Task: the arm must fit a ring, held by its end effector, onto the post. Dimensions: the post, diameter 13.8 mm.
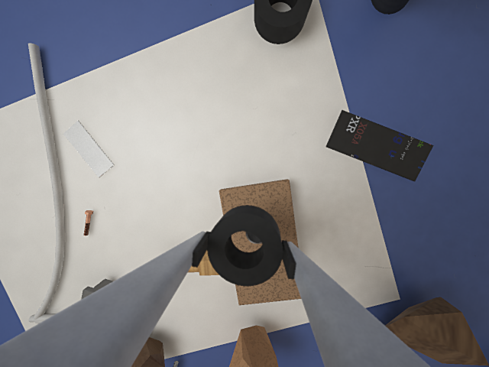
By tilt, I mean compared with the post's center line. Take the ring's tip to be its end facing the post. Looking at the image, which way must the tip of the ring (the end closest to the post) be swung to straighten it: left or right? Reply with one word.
left
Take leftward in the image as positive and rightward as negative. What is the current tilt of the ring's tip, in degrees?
-4°
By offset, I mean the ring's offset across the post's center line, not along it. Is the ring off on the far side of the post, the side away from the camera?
No
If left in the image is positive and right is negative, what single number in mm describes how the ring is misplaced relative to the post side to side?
+5.3 mm
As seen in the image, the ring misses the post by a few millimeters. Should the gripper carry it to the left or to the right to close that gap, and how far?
To the right, 5.3 mm
